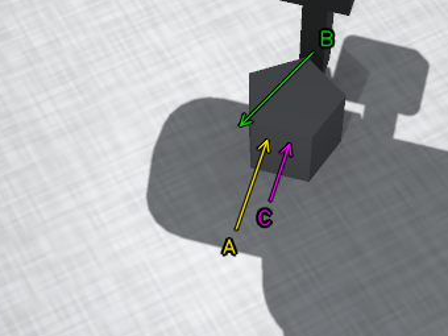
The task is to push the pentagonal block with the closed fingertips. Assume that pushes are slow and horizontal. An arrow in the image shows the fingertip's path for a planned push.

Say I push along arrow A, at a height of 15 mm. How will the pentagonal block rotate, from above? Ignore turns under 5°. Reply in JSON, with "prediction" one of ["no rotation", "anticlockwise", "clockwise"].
{"prediction": "clockwise"}
